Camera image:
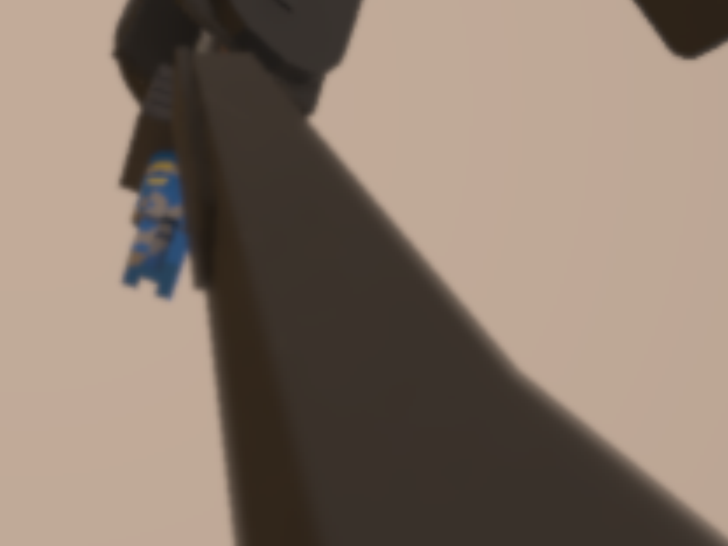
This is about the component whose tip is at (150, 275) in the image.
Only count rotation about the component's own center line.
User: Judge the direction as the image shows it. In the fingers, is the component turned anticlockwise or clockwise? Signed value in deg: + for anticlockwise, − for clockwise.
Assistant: 29
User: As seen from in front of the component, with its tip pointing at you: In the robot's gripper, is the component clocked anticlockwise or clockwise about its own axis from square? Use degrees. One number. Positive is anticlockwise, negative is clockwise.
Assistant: 29
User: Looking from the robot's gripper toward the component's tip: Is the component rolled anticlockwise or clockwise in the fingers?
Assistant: clockwise
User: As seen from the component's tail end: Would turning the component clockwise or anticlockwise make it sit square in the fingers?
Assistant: anticlockwise
